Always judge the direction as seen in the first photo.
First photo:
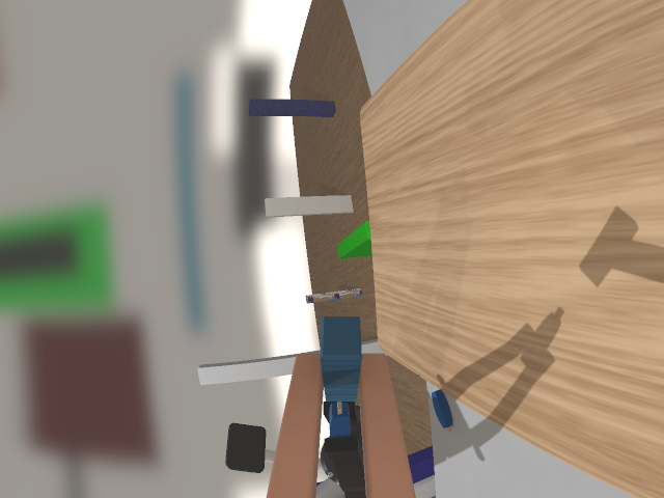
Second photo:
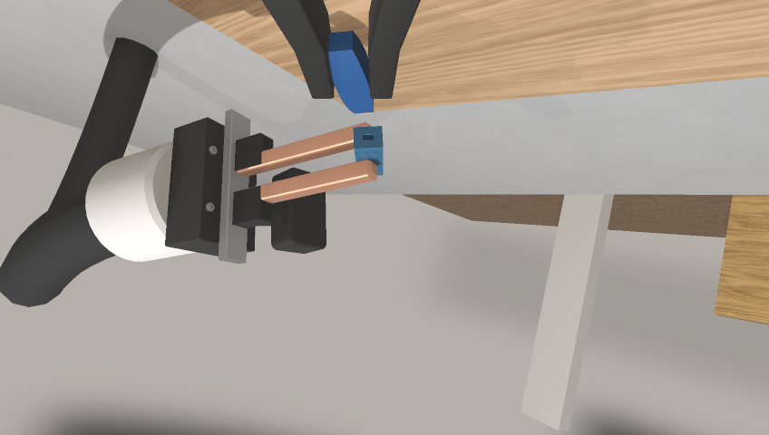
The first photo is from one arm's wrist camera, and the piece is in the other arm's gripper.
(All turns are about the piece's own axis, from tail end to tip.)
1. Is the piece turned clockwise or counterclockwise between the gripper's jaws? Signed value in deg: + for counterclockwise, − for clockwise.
0.0
